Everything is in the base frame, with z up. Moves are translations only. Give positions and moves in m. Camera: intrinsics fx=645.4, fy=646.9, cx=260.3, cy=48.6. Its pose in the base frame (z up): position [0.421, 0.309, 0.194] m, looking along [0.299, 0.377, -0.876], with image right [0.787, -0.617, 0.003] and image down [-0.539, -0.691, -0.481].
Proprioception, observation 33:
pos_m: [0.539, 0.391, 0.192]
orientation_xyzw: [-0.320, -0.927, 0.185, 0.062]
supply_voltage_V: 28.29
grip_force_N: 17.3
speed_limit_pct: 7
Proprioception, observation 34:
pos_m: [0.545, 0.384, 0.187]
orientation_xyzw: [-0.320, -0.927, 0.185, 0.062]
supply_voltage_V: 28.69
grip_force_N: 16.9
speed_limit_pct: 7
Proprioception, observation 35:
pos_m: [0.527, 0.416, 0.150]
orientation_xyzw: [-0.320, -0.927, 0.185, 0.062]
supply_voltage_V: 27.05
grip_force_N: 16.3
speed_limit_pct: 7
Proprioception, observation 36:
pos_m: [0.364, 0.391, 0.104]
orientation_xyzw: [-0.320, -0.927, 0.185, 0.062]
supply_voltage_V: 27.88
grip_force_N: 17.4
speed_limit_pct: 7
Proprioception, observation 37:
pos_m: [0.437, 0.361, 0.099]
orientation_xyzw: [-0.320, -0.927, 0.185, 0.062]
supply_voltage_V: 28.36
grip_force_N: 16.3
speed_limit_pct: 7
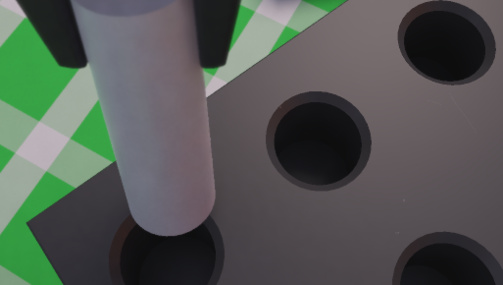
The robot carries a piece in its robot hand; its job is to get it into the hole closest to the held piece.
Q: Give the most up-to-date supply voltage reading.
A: 28.36 V
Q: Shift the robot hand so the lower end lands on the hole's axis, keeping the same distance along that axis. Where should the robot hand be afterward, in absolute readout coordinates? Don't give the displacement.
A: [0.429, 0.353, 0.099]
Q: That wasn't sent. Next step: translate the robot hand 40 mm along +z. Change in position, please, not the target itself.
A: [0.000, 0.000, 0.040]
